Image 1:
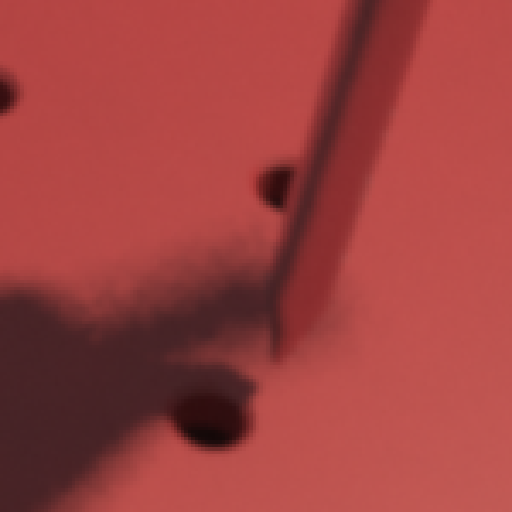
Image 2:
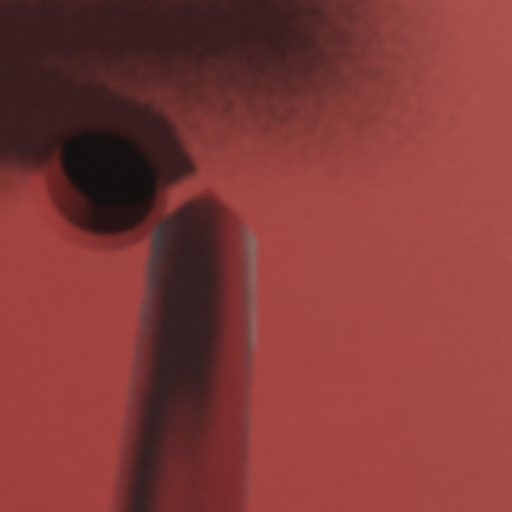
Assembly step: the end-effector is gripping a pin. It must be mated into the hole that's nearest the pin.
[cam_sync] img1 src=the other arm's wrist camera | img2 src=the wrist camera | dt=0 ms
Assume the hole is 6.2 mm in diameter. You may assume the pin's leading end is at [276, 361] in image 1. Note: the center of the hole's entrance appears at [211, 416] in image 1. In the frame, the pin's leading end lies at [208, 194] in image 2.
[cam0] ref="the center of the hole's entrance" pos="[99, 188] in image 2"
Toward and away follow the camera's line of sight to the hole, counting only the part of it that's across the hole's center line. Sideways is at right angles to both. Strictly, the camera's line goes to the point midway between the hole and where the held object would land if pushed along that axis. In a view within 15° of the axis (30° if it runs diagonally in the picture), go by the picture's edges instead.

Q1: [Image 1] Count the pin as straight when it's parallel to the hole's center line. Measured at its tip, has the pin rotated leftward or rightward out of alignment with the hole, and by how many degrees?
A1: Leftward, 3.7°

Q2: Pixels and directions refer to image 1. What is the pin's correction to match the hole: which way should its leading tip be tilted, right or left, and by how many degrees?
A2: Right, 3.7 degrees

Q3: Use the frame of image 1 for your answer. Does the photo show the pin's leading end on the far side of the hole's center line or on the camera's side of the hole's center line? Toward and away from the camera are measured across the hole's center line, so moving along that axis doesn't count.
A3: far side

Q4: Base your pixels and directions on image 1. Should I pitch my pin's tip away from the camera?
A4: Yes.

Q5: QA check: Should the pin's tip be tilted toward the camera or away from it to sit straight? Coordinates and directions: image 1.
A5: The tip should be tilted 3.2° away from the camera.
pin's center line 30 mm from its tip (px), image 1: [367, 67]
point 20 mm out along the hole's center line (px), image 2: [33, 340]
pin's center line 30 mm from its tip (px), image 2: [185, 446]
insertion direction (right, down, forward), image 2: [-0.06, -0.49, 0.87]
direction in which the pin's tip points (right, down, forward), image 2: [-0.14, -0.48, 0.86]
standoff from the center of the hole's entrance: 3 mm
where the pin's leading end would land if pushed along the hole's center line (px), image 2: [215, 175]
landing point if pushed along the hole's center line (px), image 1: [271, 384]

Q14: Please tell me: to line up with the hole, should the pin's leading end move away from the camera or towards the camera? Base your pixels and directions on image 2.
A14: away

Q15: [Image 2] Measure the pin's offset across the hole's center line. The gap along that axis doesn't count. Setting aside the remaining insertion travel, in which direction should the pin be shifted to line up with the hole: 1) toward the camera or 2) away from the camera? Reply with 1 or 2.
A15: 2

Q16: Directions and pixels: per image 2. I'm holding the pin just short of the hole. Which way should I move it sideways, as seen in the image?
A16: Left.

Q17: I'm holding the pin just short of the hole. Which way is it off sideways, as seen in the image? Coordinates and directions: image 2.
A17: Right.
